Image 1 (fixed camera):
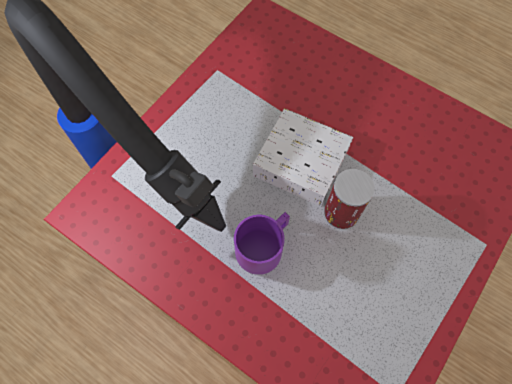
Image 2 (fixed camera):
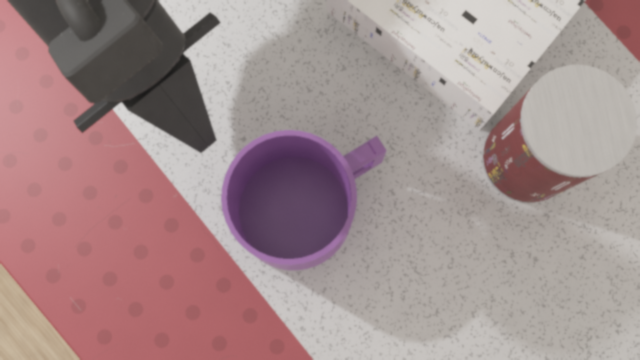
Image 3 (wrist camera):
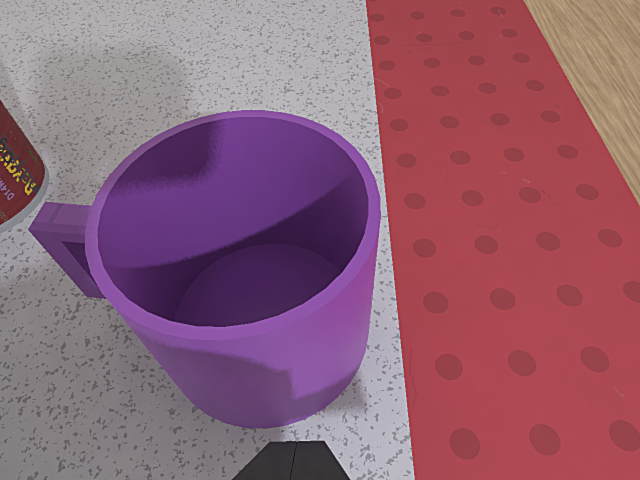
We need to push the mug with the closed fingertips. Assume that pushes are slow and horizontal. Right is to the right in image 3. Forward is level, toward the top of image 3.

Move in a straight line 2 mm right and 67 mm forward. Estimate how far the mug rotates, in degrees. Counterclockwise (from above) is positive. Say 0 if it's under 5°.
29
